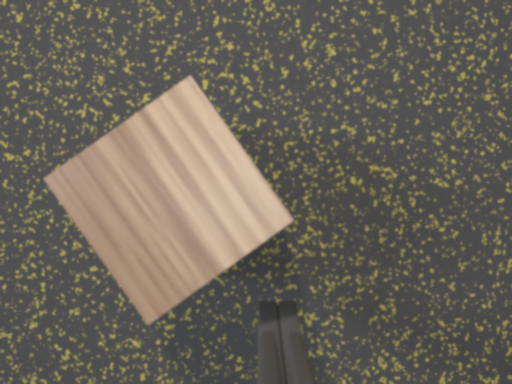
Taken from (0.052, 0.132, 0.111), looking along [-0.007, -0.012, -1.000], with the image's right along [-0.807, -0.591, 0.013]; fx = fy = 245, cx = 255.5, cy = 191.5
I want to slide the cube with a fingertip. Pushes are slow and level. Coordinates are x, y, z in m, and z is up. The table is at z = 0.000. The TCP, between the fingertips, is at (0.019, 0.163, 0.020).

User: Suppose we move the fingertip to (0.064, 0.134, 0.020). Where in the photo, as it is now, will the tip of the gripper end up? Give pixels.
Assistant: (223, 179)

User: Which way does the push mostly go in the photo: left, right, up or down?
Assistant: up

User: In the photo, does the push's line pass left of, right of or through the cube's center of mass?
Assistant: Right of it

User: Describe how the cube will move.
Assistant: It slides, and turns counterclockwise by about 30° (seen from above).

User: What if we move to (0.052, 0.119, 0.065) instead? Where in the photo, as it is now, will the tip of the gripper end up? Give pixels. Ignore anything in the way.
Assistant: (294, 136)
